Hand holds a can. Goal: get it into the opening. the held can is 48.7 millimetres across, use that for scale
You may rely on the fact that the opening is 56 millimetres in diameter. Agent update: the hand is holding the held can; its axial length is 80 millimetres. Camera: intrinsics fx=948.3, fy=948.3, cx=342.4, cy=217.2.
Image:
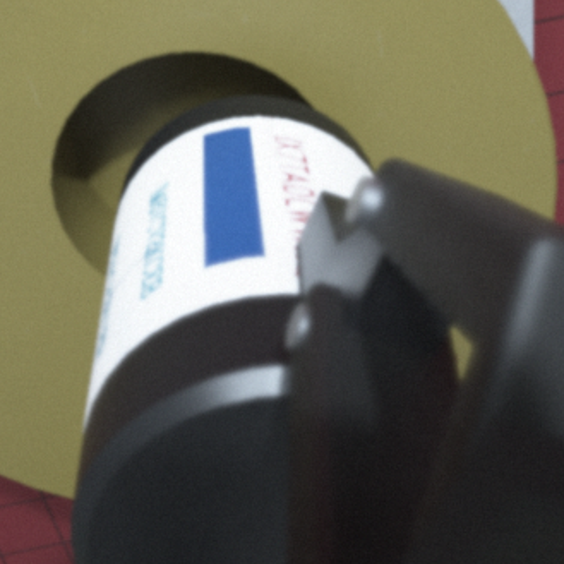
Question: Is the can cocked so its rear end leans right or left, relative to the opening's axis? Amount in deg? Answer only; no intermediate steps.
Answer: 1 degree right
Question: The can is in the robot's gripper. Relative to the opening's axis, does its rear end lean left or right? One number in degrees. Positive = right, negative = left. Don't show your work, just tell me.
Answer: 1
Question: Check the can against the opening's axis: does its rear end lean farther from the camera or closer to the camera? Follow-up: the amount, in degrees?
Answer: 0 degrees
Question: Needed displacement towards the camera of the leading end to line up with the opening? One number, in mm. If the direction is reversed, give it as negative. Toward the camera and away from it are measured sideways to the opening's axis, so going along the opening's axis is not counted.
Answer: 0.1
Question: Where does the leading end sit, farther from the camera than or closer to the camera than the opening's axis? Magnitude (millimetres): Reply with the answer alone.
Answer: 0.1 mm farther
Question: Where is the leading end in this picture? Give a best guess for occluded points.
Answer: (251, 212)
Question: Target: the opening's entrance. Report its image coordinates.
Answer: (198, 188)
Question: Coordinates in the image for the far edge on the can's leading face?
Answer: (251, 309)
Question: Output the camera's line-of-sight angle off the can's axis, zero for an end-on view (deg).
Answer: 29
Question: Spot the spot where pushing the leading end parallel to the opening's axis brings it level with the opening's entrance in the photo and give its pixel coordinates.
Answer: (250, 188)
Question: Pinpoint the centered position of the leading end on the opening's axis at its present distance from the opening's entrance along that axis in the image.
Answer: (197, 212)
